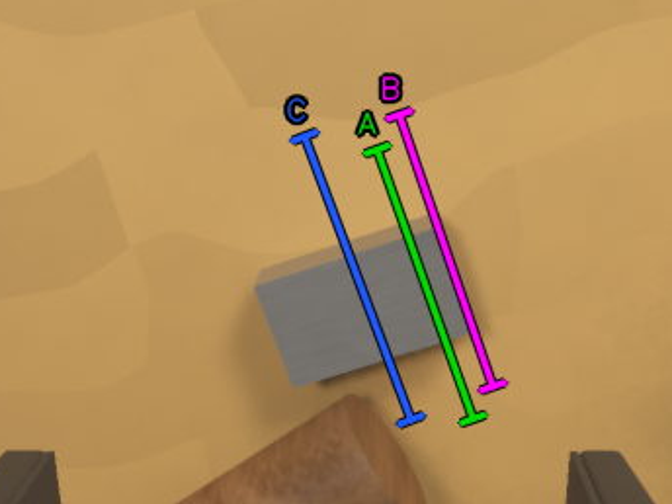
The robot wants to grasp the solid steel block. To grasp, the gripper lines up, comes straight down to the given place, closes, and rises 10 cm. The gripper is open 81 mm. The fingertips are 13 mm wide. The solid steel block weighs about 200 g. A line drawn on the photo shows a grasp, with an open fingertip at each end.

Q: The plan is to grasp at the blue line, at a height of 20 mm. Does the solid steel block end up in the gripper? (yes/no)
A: no
